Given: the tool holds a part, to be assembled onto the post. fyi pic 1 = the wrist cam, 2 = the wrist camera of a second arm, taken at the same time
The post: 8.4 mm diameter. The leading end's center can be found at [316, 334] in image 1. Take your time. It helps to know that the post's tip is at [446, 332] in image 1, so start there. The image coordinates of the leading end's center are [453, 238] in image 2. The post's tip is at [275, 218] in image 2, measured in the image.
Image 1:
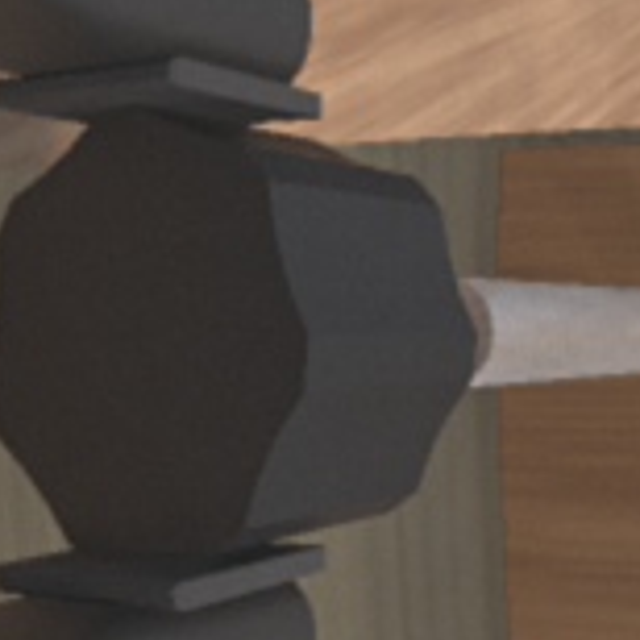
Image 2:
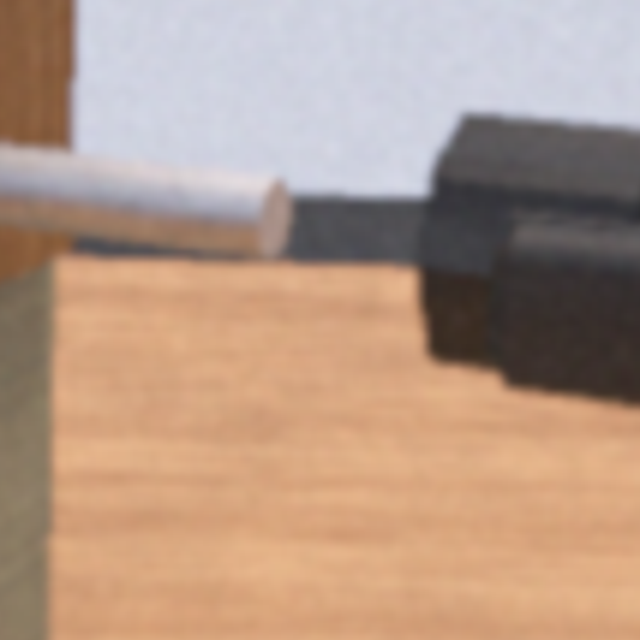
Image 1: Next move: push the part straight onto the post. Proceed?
Yes. It's lined up and straight, so guide it straight on.
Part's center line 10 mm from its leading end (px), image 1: [227, 336]
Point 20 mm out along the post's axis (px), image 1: [301, 334]
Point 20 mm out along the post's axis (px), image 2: [468, 241]
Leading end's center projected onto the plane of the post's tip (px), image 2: [275, 216]
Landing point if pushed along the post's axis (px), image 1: [447, 333]

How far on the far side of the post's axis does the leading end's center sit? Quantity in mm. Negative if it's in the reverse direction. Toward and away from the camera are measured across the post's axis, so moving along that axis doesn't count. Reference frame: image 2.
0.0
